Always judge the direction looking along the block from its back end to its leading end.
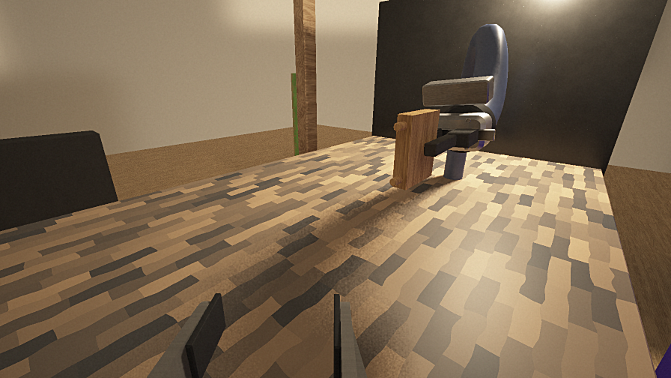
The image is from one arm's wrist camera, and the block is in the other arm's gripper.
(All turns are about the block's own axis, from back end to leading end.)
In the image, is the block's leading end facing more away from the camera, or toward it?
Toward

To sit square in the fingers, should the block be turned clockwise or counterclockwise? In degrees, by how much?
Clockwise, 5 degrees
